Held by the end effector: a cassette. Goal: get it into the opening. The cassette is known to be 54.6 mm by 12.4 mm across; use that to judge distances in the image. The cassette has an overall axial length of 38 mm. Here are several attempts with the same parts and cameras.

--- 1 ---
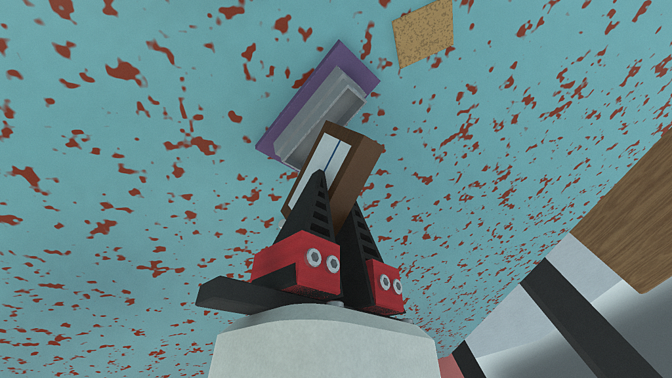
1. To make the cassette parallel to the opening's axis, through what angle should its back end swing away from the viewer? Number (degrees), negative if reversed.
12.4
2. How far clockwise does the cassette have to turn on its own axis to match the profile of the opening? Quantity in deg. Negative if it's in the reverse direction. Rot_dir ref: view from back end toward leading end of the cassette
6.0
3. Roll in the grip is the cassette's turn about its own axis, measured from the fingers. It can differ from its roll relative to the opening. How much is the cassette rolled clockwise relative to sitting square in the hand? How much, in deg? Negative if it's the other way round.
-6.0
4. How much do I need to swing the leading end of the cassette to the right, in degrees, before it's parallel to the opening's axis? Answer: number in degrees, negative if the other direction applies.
15.9
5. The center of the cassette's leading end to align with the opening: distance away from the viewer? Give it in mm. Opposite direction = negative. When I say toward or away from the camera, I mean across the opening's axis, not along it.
-7.7

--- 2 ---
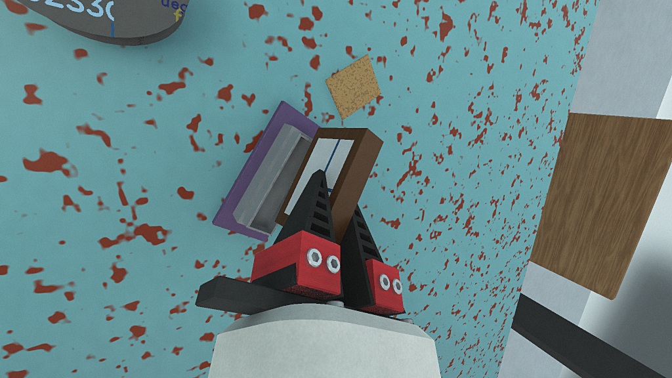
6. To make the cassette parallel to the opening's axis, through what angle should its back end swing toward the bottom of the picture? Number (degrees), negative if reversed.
6.5
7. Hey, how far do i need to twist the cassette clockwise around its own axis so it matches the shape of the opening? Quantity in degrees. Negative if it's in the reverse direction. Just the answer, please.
0.0
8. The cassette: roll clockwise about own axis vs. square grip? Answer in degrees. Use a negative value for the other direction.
-0.5
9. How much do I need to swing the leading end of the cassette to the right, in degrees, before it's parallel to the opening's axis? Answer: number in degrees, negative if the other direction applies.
7.9
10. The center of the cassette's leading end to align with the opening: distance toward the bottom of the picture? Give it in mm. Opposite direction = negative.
5.5

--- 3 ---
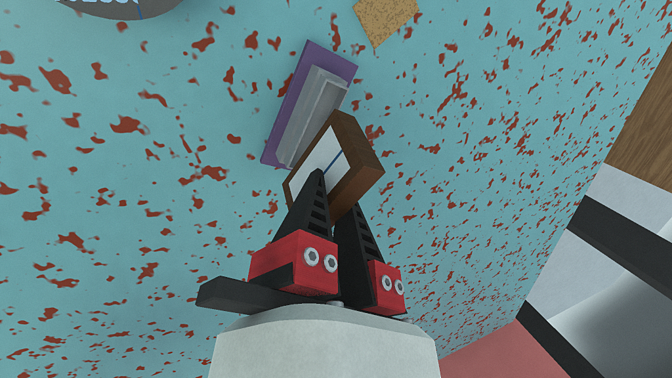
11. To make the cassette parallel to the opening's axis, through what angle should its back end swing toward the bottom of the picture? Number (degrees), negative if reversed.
-15.0
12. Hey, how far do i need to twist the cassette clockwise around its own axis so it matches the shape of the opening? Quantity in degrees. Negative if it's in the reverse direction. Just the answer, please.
-2.2
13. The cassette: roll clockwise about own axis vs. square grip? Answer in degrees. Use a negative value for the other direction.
-10.0
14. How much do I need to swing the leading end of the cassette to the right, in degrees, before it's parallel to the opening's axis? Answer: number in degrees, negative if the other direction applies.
-2.7
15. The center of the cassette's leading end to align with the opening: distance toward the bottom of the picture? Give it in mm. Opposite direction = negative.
-1.3

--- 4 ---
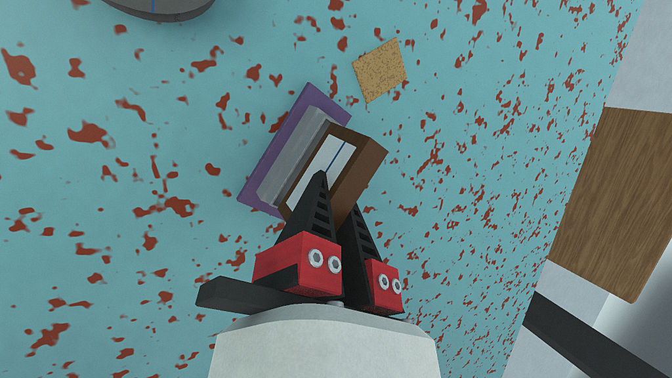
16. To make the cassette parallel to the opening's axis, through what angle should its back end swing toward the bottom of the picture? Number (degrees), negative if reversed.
0.0
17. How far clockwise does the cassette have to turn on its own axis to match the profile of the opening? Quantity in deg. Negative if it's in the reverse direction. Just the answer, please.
0.0
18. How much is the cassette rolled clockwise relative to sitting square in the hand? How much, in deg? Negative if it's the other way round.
0.0
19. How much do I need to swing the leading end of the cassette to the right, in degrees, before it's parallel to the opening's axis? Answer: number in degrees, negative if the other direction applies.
0.0
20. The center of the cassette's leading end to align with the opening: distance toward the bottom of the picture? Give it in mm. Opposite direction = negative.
0.0

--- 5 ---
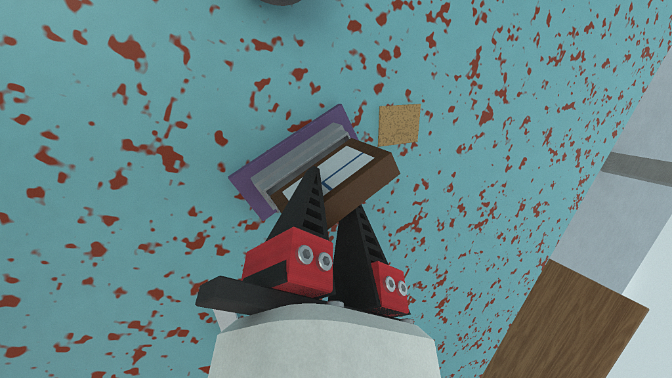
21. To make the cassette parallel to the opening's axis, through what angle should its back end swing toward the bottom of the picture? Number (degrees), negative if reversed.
0.0
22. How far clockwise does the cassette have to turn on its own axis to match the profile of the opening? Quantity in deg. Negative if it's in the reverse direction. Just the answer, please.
0.7
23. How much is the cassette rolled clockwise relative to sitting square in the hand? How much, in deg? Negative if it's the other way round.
25.3
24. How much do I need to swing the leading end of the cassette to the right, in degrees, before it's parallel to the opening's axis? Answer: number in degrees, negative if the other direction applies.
0.0
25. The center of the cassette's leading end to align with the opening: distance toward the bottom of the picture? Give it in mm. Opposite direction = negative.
0.0

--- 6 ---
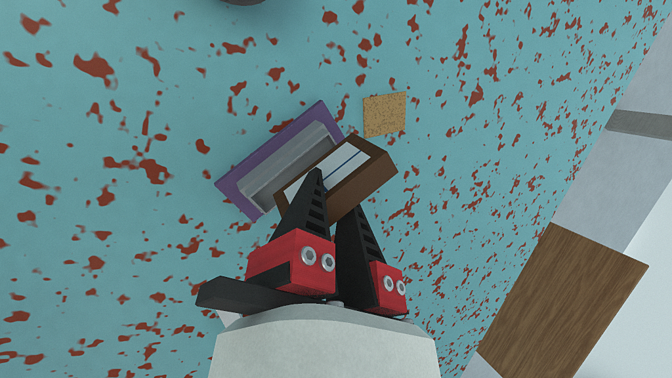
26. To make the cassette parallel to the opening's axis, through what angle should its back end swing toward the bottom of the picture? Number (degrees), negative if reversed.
0.0
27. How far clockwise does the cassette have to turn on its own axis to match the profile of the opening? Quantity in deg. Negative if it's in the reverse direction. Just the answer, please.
0.8
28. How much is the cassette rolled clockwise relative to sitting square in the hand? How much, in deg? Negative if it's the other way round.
19.6
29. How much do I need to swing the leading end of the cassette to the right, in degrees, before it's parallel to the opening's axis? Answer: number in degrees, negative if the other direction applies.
-5.4
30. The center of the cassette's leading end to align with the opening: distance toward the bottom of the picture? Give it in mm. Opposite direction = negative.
3.5

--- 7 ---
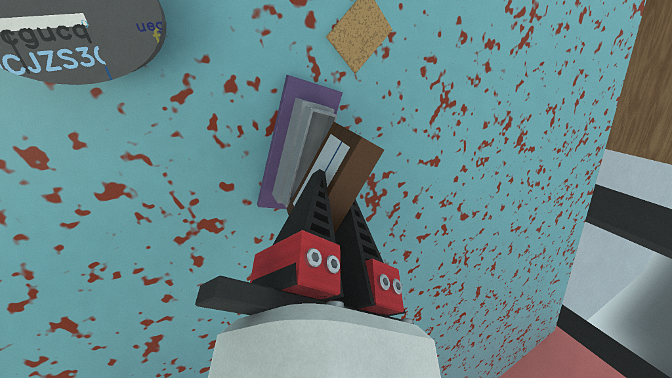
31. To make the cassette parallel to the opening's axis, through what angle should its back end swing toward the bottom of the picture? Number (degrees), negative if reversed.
3.2
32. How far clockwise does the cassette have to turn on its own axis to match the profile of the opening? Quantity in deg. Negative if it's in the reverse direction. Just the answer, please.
-13.6
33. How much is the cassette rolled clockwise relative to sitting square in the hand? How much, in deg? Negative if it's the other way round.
-6.1
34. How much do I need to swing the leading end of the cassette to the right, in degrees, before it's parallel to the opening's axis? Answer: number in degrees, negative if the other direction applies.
-7.7
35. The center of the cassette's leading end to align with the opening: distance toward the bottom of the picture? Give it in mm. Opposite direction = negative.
-2.3

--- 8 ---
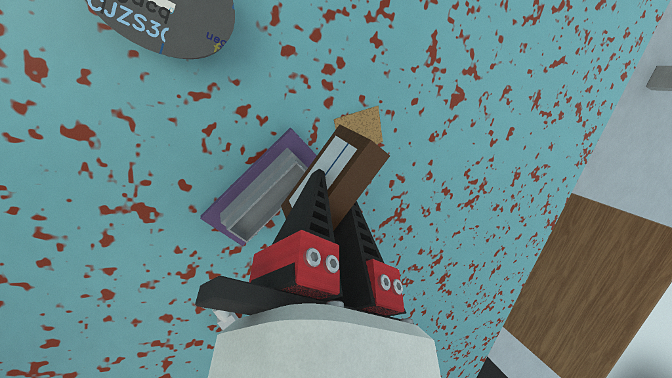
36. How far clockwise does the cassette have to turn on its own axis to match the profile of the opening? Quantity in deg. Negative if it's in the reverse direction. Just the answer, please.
11.3
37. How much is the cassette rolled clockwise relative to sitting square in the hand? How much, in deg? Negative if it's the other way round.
2.1
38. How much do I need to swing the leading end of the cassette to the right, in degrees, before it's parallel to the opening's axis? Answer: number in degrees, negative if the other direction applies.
-3.6
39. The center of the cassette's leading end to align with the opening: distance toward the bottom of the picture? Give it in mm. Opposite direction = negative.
24.2
